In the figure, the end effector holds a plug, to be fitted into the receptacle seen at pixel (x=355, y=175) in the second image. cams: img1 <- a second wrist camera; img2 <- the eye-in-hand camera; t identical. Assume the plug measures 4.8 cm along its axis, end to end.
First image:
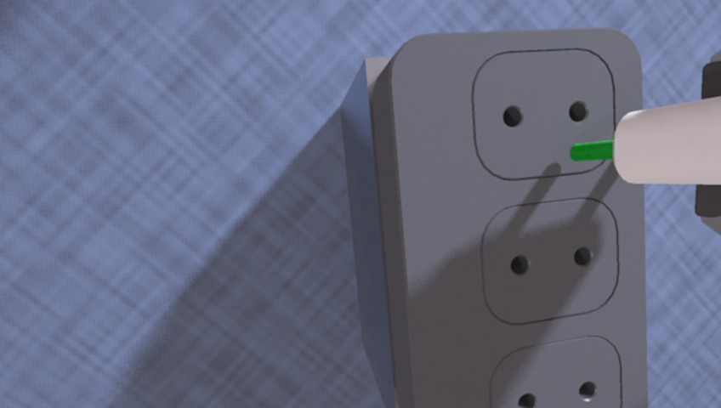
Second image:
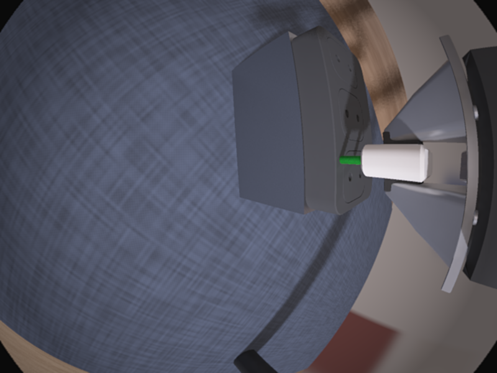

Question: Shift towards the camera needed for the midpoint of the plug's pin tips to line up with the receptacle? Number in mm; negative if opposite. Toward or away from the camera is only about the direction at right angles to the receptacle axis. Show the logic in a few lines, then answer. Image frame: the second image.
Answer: The second image: tip at (349, 159), receptacle at (355, 175)
The first image: tip at (602, 151), receptacle at (546, 114)
Let g be the gap along the axis, d the offset away from the second image's camera, and s the offset downward in the second image
s ≈ -9.7 mm
In the second image it looks -4.3 mm out along the axis: 0.93 g + 0.37 d + 0.01 s = -4.3
In the first image it looks 11.4 mm out along the axis: 0.59 g - 0.78 d + 0.19 s = 11.4
Solving: g = 1.7 mm, d = -15.7 mm
Final answer: -15.7

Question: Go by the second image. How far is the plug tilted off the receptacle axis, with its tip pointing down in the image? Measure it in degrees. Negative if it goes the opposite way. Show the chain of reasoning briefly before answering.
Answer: Tip at (349, 159)
30 mm back along its center line: (396, 161)
If it were straight, that would be at (398, 161)
The difference has a component of 0.5 px down in the image
At about 1.99 px/mm, that's 0.5 / 1.99 = 0.3 mm
Its tail end leans asin(0.3 / 30) = 1° that way, so its tip points up in the image
Final answer: -1

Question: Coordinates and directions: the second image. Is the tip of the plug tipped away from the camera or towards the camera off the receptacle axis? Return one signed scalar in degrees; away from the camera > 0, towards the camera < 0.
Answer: 8
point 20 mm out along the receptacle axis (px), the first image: (609, 98)
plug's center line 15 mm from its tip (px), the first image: (663, 146)
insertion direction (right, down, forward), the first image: [-0.15, -0.08, 0.98]
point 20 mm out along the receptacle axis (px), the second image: (383, 177)
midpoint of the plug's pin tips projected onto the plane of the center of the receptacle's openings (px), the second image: (347, 159)
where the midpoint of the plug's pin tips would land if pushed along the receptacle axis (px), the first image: (597, 151)

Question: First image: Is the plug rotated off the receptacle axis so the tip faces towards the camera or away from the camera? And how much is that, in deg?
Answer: 8° towards

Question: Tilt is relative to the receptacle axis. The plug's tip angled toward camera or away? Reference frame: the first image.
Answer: toward
